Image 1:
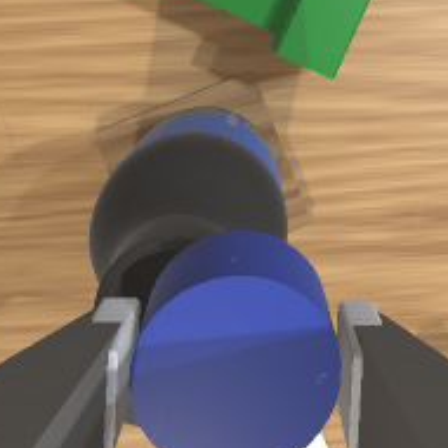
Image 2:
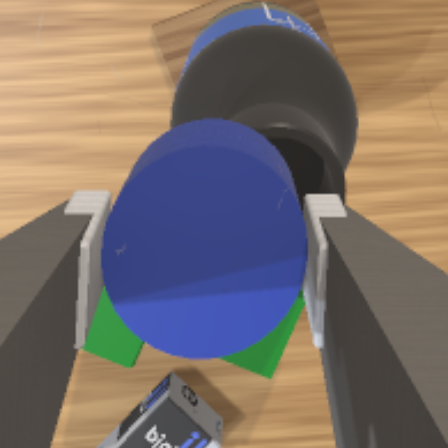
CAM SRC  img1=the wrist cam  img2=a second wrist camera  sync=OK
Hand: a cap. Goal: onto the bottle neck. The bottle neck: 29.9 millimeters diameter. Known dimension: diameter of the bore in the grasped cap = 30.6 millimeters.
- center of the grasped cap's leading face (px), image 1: (238, 316)
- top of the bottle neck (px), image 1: (170, 311)
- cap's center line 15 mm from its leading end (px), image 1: (237, 363)
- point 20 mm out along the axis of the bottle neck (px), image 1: (155, 365)
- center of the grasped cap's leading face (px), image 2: (210, 207)
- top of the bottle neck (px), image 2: (276, 195)
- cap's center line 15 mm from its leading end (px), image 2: (206, 241)
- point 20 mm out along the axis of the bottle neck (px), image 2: (284, 246)
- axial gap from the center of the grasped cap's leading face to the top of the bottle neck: 4 mm
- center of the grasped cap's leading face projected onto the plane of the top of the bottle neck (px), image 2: (210, 198)
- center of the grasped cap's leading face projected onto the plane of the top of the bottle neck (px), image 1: (238, 307)
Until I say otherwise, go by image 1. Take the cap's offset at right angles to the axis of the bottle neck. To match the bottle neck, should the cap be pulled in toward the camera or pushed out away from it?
Pushed out
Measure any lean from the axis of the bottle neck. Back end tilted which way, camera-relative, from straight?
Away from the camera.
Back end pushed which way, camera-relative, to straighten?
Toward the camera.
